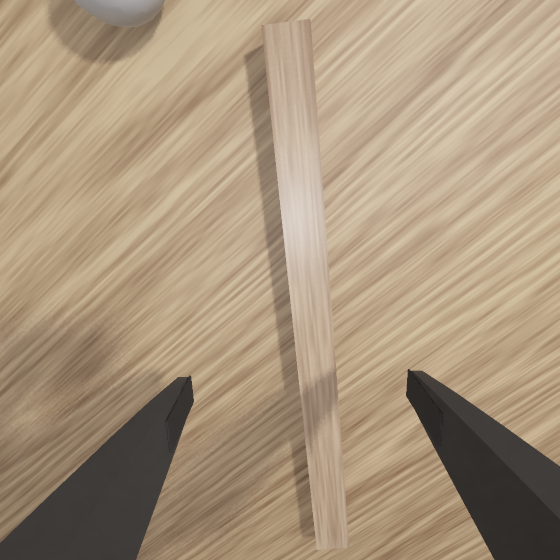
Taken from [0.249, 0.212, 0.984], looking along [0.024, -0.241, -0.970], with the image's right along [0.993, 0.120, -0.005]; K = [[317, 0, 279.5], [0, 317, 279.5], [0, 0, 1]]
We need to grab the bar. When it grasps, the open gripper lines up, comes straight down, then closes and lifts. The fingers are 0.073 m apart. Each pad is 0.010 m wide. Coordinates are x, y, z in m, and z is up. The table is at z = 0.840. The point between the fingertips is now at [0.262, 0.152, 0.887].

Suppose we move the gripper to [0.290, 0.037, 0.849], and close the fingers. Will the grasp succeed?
Yes

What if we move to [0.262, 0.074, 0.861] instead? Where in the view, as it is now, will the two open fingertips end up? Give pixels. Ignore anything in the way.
[198, 501] and [350, 498]

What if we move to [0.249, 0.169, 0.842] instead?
[192, 297] and [348, 293]

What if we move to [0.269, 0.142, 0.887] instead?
[211, 416] and [420, 410]
